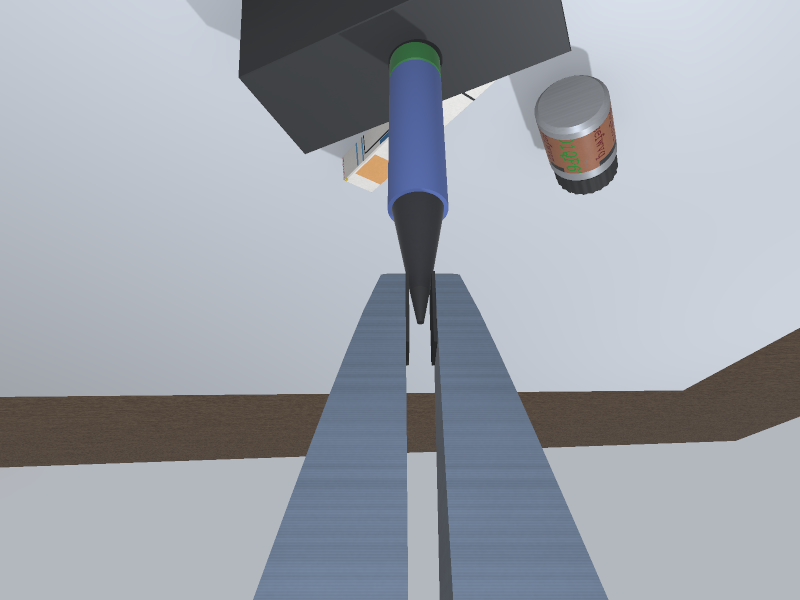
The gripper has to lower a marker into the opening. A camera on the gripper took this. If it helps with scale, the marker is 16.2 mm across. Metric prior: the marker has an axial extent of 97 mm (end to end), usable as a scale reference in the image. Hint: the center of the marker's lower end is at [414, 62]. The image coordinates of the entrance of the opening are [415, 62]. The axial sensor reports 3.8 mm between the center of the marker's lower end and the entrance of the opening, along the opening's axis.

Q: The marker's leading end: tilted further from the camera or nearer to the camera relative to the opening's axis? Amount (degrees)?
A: 5 deg further
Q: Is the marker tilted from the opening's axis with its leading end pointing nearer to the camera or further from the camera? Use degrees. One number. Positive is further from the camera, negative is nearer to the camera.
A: 5
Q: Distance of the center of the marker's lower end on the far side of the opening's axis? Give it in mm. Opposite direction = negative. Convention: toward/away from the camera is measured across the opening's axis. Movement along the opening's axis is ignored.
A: -3
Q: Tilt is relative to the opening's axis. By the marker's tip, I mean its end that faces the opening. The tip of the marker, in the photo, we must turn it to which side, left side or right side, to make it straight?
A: left
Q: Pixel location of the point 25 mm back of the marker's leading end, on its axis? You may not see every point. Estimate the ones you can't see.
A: [416, 115]
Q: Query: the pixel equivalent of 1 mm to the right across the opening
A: 3.0
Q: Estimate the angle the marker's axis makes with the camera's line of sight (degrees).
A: 36
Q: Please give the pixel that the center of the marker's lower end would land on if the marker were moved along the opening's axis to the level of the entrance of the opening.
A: [413, 54]
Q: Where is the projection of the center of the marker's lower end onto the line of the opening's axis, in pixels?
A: [416, 70]
